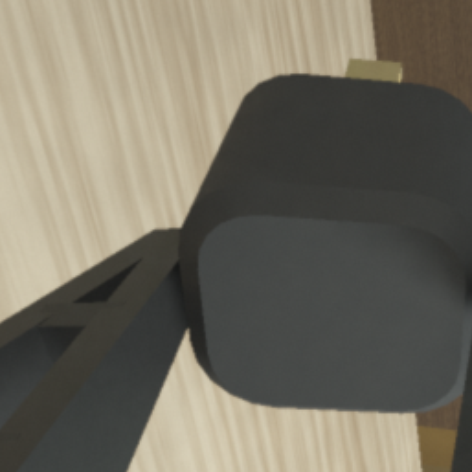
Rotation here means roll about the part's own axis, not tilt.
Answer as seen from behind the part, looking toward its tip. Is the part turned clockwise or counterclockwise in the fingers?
clockwise

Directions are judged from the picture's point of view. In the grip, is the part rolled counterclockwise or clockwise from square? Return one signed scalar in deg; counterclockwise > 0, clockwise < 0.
-8.3

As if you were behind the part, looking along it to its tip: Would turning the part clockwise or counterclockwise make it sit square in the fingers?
counterclockwise
